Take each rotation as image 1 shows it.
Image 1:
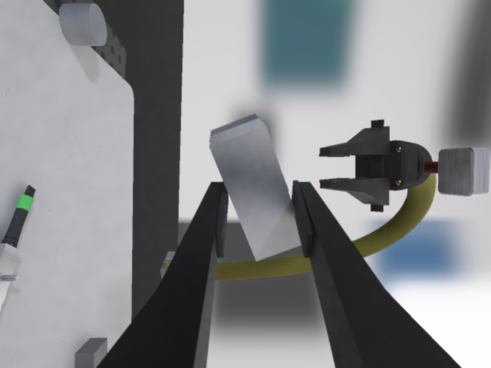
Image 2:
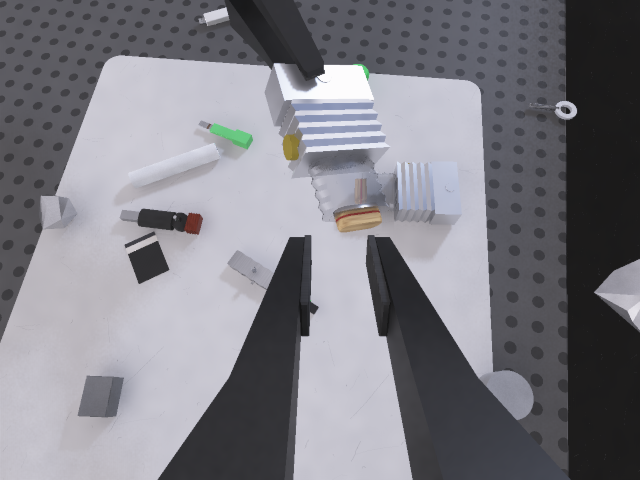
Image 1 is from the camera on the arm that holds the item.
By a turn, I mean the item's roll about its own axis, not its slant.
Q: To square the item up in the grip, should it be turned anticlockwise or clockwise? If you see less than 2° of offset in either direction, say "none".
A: Clockwise
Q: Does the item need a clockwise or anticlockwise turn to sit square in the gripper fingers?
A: Clockwise
